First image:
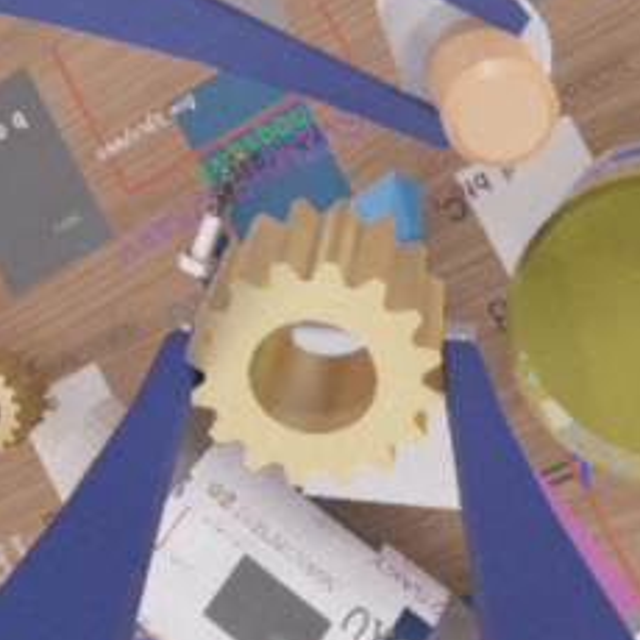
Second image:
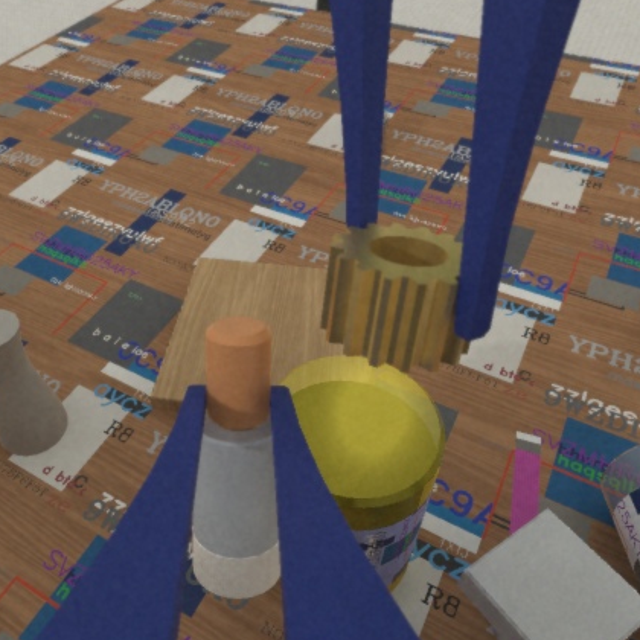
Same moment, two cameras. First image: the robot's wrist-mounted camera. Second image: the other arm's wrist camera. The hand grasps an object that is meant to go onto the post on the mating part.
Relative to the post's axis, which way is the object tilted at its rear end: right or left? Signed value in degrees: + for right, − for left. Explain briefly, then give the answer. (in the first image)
Leading end at (328, 303)
10 mm back along its center line: (319, 344)
If it were straight, that would be at (331, 346)
The difference has a component of 11.2 px left
At about 8.71 px/mm, that's 11.2 / 8.71 = 1.3 mm
Its rear end leans asin(1.3 / 10) = 7° that way, so its leading end points right
Final answer: -7
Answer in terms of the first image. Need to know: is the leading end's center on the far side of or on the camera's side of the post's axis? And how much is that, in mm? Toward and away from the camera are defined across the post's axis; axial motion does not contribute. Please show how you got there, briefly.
The first image: leading end at (328, 303), post at (503, 118)
The second image: leading end at (392, 332), post at (238, 325)
Let g be the gap along the axis, d the offset away from the first image's camera, and s the offset to the right in the first image
s ≈ -25.5 mm
In the first image it looks 10.9 mm out along the axis: 0.38 g + 0.9 d + 0.22 s = 10.9
In the second image it looks -1.0 mm out along the axis: 0.92 g + 0.25 d + 0.29 s = -1.0
Solving: g = 2.2 mm, d = 17.4 mm
Final answer: Far side, 17.4 mm
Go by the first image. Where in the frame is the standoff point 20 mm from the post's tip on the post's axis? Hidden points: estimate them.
(536, 185)
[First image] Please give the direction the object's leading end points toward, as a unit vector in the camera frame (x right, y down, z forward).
[0.12, -0.34, 0.93]
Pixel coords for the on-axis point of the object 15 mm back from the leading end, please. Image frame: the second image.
(406, 261)
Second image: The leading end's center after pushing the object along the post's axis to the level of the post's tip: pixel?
(392, 341)
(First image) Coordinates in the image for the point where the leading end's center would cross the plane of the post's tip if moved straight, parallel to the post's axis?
(328, 295)
